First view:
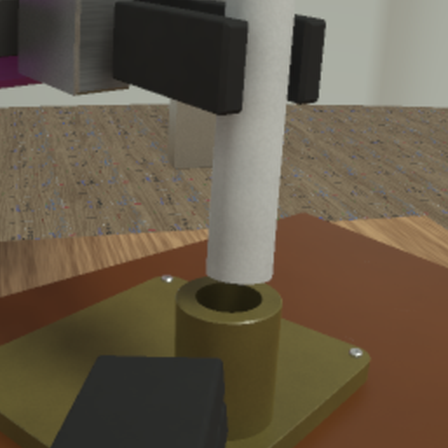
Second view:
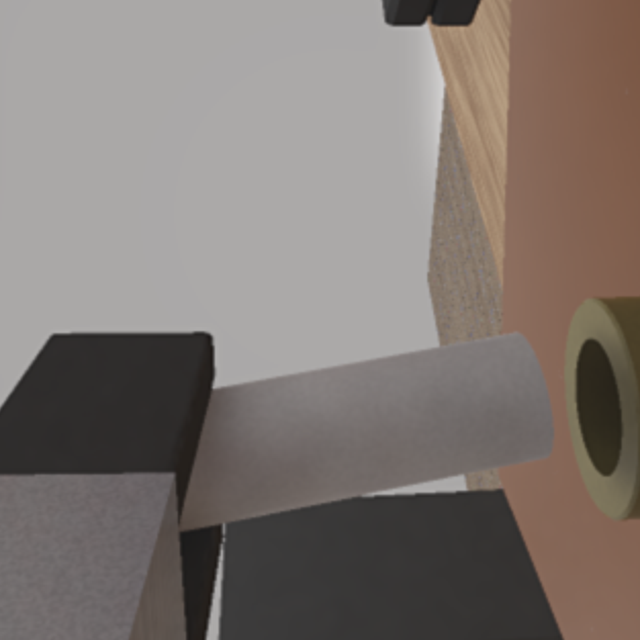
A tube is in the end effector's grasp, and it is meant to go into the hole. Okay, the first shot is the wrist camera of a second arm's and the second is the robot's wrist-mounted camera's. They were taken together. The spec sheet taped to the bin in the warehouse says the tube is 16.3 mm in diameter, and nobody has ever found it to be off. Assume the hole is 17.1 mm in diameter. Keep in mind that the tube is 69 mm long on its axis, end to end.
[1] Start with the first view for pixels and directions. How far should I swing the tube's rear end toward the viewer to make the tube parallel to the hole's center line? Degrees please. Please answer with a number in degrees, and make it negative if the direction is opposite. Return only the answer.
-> 8
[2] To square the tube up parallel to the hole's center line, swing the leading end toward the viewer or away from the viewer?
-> Away
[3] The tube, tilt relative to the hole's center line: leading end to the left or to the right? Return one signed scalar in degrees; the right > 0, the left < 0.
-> 0
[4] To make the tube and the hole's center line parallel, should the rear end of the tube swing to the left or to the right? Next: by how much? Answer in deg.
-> 0°
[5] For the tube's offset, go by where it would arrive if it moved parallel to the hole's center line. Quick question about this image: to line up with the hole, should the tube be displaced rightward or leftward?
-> It should be displaced leftward.
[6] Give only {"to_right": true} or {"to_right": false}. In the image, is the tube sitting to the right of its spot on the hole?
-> {"to_right": true}
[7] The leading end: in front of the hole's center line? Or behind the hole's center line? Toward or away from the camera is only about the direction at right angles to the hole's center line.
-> In front
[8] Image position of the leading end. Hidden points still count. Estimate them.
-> (239, 274)
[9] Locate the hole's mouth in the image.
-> (228, 297)
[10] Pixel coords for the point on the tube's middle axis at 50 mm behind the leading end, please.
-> (254, 68)
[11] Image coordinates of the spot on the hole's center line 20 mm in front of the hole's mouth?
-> (232, 223)
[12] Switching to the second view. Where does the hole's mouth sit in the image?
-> (596, 406)
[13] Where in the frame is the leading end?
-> (529, 394)
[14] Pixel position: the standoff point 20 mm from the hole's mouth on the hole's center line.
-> (440, 413)
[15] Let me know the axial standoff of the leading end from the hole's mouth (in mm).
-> 7.7 mm
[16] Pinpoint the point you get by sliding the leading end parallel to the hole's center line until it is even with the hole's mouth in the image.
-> (587, 391)
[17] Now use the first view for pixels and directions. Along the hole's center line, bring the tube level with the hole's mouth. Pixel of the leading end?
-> (237, 302)
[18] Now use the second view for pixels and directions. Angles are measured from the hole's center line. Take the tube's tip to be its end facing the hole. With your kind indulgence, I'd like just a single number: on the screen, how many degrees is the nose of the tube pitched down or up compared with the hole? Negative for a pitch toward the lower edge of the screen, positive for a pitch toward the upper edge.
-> +8°
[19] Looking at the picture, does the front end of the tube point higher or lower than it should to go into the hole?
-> higher
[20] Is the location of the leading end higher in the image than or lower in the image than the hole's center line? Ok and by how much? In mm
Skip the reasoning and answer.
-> Higher, 1.9 mm
